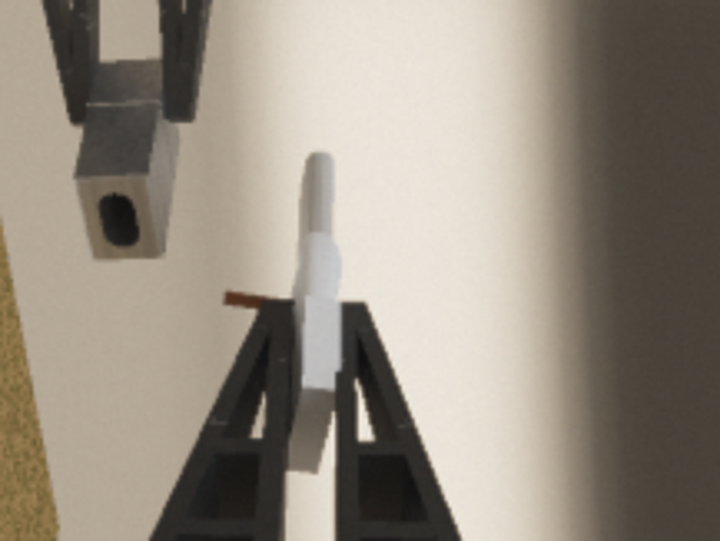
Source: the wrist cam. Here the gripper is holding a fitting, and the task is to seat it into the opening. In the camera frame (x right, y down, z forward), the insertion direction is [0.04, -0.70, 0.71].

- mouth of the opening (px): x=119, y=220
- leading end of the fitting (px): x=317, y=174
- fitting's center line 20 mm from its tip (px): x=314, y=287
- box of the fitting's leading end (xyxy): [299, 148, 334, 200]
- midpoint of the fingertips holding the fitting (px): x=314, y=317
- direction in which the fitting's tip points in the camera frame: [0.03, -0.68, 0.73]
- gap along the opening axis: 0.5 mm
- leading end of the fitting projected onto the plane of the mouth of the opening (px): x=317, y=172
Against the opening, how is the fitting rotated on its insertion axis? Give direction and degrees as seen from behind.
Clockwise 14.4°
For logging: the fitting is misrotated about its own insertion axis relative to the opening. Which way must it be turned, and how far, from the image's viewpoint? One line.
counterclockwise 14.4 degrees
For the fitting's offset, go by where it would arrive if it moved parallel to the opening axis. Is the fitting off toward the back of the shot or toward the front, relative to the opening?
Toward the front
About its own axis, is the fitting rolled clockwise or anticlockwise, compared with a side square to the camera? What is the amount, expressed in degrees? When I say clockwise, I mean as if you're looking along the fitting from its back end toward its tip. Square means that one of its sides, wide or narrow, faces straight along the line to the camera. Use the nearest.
8.7° clockwise
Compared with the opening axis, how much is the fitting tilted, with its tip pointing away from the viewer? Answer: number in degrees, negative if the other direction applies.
1.3
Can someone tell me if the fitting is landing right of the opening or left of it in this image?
It's landing right of it.
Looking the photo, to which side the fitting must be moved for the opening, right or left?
Left
